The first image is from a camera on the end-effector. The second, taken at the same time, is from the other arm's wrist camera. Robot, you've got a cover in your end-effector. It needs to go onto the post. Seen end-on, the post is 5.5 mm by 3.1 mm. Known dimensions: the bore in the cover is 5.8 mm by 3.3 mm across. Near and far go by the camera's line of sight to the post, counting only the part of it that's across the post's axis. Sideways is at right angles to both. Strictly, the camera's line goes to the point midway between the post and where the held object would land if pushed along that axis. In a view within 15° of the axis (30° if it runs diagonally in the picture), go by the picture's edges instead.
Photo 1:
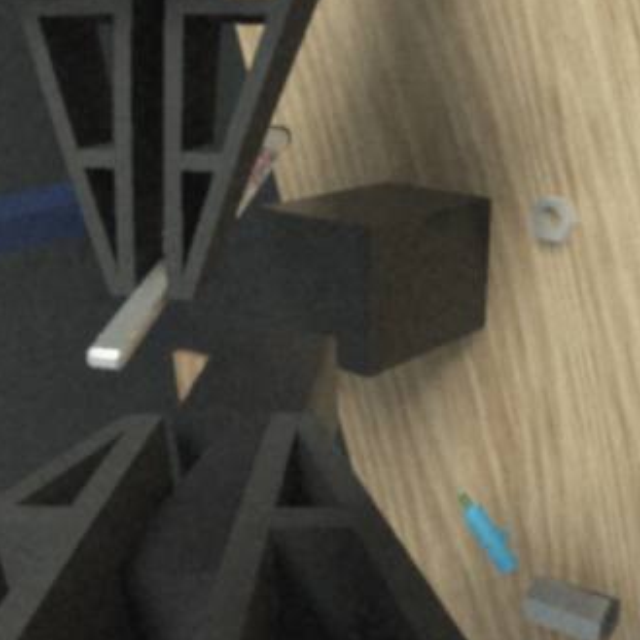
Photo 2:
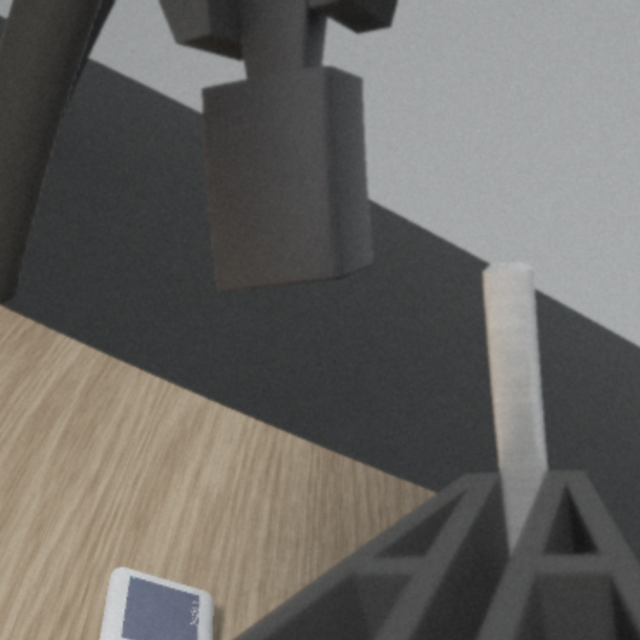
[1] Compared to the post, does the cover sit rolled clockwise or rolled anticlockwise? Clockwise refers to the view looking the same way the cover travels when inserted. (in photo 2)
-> Anticlockwise
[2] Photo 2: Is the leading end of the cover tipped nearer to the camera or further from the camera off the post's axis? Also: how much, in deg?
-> Further, 3°
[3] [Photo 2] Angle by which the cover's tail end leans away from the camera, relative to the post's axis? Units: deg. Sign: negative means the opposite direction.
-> -3
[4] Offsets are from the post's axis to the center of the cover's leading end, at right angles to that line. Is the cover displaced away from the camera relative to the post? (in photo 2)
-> Yes
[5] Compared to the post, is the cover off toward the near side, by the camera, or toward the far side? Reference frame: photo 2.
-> Toward the far side, 9 mm.
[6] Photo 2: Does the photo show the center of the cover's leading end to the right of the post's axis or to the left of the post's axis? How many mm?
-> Left, 25 mm
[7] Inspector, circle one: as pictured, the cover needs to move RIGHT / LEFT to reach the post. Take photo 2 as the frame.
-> Right
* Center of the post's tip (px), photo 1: (103, 361)
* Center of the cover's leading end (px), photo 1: (280, 379)
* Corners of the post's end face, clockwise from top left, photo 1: (90, 355), (115, 358), (116, 367), (91, 364)
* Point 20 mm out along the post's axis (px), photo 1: (53, 431)
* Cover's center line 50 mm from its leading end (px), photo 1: (190, 605)
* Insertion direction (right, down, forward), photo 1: [0.08, -0.46, 0.88]
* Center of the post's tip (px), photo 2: (507, 263)
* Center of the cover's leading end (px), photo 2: (297, 277)
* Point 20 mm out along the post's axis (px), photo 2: (499, 89)
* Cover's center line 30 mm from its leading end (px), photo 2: (283, 33)
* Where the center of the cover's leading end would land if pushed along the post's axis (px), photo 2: (298, 283)
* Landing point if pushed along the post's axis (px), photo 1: (280, 377)
